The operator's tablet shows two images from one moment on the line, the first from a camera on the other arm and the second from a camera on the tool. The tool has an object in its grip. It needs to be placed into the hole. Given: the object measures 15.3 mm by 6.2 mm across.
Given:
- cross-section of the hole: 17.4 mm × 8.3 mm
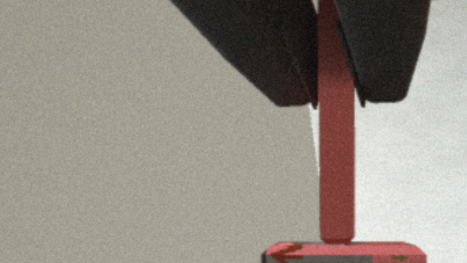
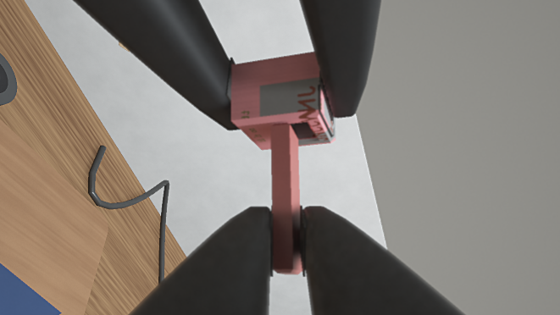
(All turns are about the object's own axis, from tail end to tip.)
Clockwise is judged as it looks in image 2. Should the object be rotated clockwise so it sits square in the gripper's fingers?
Yes
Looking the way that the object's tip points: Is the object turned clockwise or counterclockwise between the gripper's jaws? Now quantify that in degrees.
Counterclockwise, 13°
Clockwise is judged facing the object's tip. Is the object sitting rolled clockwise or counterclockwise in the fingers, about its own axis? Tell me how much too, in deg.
Clockwise, 13°
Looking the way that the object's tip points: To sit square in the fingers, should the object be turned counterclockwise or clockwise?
Clockwise
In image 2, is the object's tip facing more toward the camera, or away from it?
Away
